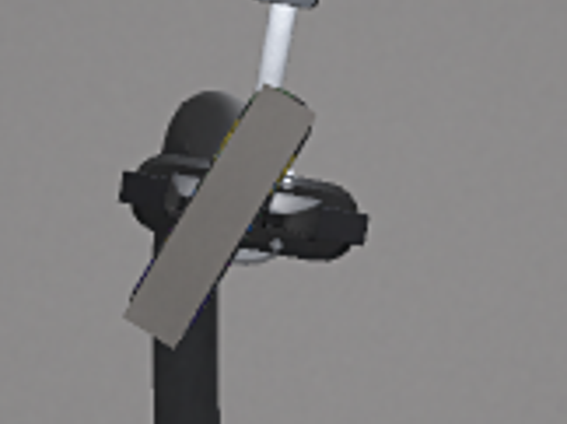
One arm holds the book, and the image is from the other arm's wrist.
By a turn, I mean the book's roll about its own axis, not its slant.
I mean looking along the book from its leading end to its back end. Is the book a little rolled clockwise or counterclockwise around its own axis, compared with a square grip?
clockwise

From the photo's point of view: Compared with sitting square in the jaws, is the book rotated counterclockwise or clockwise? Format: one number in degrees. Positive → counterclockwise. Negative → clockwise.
-21

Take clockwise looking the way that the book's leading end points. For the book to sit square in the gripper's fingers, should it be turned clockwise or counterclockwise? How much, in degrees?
clockwise, 21 degrees

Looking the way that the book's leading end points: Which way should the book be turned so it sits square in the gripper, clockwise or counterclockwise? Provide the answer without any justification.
clockwise
